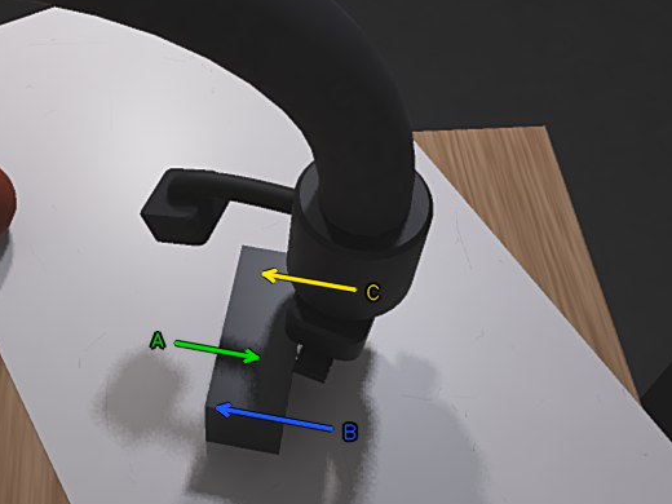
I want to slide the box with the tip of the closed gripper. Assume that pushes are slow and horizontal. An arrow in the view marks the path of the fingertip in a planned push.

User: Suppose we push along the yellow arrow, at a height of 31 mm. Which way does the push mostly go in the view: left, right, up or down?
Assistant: left

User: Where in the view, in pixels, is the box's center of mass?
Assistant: (260, 347)

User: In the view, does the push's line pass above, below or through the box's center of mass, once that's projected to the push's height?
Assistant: Above it

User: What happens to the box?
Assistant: It slides, and turns counterclockwise by about 35° (seen from above).
